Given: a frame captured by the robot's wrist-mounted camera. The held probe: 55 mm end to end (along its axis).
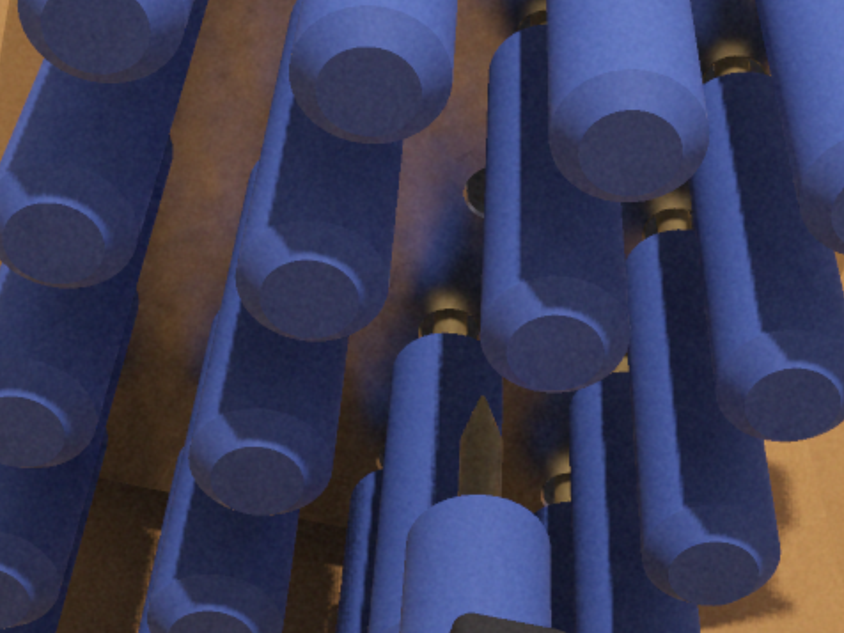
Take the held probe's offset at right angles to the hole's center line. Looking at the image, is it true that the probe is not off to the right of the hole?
Yes
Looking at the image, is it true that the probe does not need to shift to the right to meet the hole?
No
